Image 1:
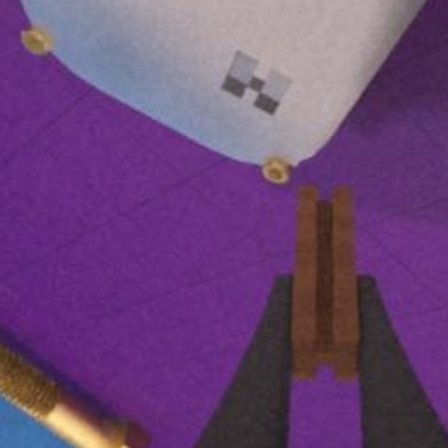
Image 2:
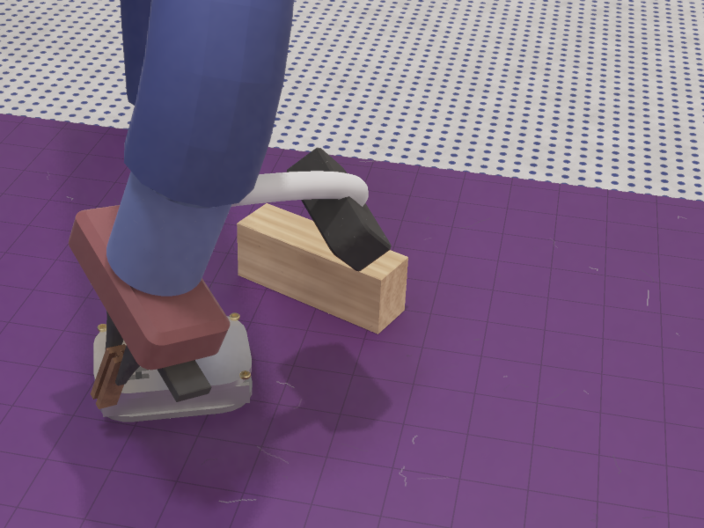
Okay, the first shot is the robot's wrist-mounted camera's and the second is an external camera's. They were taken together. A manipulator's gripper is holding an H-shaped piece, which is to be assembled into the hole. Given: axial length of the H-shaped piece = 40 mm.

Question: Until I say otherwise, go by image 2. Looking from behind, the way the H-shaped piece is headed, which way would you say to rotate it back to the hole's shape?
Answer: Clockwise.
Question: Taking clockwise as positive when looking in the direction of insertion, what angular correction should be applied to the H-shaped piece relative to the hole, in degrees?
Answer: 25°
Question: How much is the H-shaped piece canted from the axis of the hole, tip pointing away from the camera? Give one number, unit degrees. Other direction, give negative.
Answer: +13
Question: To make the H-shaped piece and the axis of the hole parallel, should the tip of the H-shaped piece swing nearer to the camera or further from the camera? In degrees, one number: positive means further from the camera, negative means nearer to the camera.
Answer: -13
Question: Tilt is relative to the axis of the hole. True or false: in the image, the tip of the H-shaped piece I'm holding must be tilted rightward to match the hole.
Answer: True
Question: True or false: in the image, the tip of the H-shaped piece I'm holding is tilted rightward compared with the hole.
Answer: False
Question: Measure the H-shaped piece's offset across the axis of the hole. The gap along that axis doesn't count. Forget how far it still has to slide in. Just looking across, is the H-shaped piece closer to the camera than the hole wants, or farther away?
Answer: closer
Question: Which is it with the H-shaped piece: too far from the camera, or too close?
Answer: Too close to the camera, 23 mm.
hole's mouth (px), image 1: [255, 84]
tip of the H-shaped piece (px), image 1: [324, 205]
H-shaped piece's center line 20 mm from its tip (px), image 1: [324, 275]
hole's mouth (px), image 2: [138, 372]
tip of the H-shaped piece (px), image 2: [103, 399]
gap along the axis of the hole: 3 mm
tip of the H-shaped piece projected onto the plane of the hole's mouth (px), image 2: [103, 403]
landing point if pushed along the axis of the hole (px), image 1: [328, 195]
